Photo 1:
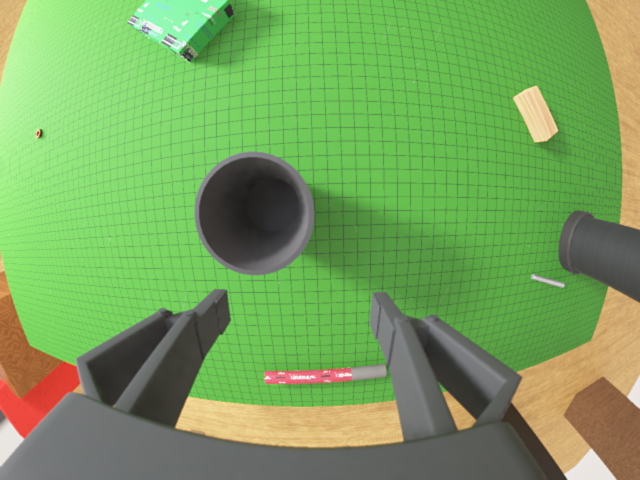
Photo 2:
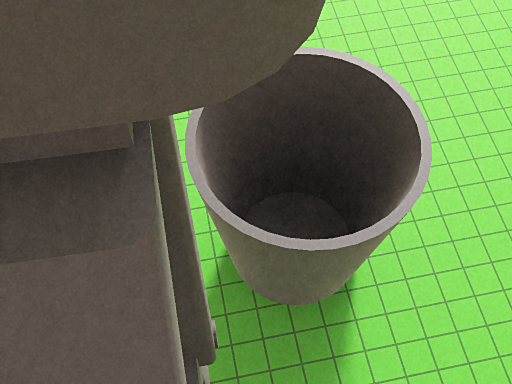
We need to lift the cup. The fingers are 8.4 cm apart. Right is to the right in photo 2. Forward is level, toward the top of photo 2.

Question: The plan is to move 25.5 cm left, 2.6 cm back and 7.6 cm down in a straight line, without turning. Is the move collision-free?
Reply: Yes.
